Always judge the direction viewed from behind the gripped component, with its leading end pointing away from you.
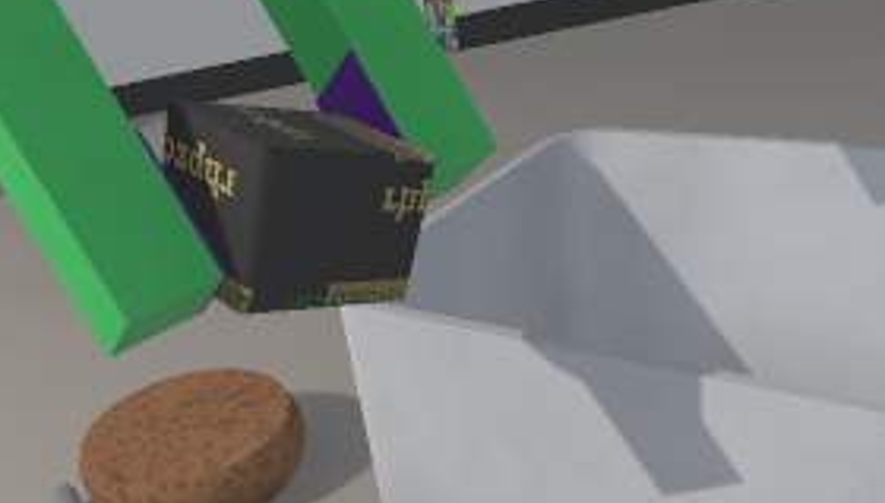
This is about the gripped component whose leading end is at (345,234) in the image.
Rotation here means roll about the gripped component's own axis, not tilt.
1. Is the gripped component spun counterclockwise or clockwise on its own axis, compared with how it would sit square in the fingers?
Counterclockwise
